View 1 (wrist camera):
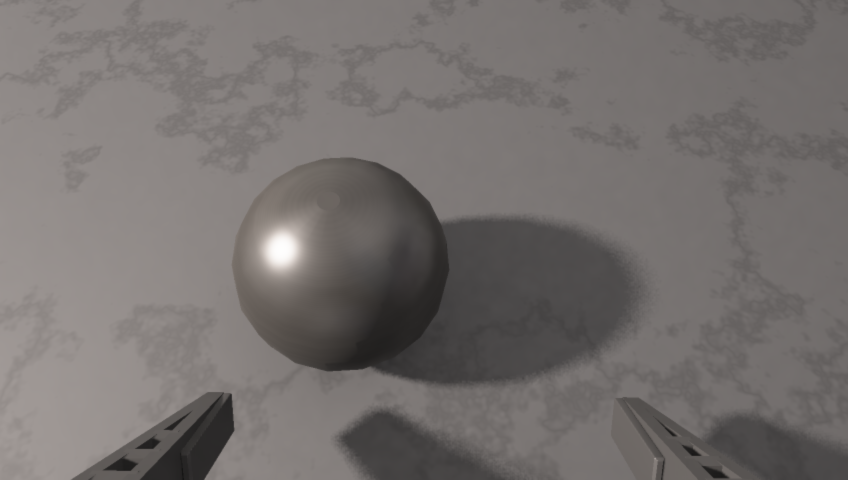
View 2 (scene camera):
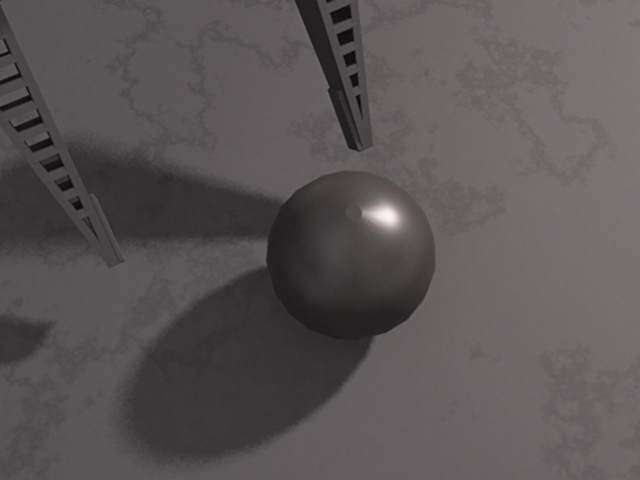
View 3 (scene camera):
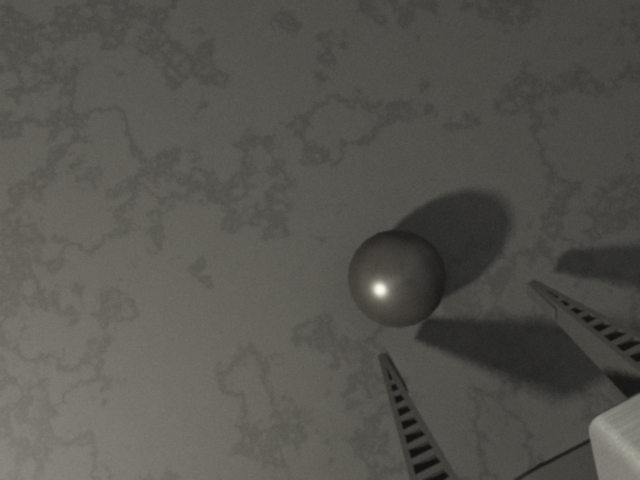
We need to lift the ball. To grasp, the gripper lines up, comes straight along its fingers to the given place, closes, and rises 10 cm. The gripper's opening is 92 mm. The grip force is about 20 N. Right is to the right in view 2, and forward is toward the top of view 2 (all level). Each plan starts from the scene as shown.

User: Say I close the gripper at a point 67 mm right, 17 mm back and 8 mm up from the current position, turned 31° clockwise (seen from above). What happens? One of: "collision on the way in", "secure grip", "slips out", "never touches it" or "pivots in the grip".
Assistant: collision on the way in

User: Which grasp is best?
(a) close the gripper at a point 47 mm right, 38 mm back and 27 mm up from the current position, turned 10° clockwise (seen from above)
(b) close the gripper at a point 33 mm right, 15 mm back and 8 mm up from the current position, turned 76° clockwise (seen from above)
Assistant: (b)

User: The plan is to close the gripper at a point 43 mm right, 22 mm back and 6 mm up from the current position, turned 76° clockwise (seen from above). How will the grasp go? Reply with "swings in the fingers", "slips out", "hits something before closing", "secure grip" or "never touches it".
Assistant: secure grip

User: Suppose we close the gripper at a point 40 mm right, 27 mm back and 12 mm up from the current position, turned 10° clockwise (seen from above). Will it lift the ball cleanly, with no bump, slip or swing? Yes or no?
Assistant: Yes

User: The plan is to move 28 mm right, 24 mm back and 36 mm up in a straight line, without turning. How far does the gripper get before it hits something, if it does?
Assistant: All the way

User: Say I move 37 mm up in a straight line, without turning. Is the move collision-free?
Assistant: Yes.
